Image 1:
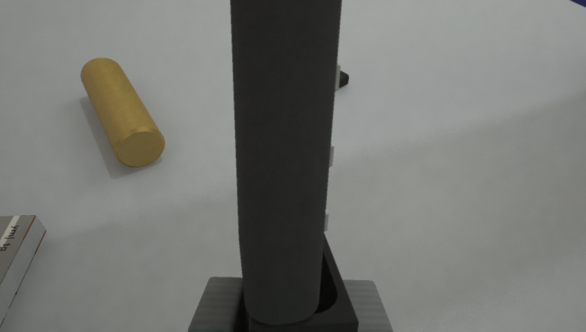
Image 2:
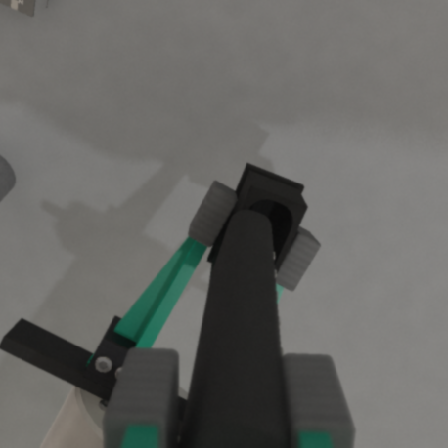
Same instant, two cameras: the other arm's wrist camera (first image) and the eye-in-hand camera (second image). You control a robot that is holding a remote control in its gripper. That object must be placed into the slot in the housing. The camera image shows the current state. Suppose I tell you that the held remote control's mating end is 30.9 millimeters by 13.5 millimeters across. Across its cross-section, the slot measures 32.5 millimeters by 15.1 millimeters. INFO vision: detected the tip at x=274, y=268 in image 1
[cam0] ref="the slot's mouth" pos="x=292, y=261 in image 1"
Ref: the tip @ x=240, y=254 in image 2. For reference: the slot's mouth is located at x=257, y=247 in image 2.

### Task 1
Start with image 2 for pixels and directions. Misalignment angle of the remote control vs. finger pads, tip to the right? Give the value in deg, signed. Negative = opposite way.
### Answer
2
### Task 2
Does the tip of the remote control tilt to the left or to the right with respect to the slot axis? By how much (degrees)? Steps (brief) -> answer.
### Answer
Tip at x=240, y=254
50 mm back along its center line: x=233, y=341
If it were straight, that would be at x=241, y=331
The difference has a component of 9.0 px to the left
At about 4.4 px/mm, that's 9.0 / 4.4 = 2.0 mm
Its back end leans asin(2.0 / 50) = 2° that way, so its tip points to the right
Answer: 2° right
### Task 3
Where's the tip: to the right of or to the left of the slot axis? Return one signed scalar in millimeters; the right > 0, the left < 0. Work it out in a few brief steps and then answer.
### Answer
Tip at x=240, y=254, slot at x=257, y=247
Gap along the axis ≈ 1.1 mm
Pushed straight in, it lands at x=240, y=252
Its miss has a component of 17.3 px to the left
Scale that way ≈ 3.12 px/mm
Offset = 17.3 / 3.12 = 5.5 mm
Answer: -5.5
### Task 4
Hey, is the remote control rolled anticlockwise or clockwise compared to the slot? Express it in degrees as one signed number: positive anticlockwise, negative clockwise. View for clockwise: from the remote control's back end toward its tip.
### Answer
4
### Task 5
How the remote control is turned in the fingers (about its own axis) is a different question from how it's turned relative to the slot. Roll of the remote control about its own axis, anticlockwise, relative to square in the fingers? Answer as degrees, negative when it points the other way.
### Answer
-16
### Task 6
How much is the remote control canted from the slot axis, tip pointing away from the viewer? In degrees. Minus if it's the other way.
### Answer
-3
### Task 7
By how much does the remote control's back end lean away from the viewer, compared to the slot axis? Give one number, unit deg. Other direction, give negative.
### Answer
3
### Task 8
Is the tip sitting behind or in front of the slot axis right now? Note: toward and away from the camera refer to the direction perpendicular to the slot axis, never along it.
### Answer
Behind
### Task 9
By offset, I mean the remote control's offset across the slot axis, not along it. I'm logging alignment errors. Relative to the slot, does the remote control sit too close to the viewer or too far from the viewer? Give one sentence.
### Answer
It sits too far from the viewer.
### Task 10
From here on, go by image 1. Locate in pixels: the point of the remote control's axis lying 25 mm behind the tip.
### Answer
x=275, y=157
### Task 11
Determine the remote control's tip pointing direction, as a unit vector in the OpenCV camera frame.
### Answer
[-0.03, 0.91, 0.41]
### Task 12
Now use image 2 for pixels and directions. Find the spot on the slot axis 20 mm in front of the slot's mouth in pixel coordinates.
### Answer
x=260, y=271
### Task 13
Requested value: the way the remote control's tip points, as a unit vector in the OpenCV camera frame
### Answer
[0.06, -0.32, 0.94]
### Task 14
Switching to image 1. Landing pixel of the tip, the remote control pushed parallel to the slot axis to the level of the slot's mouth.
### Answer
x=274, y=272
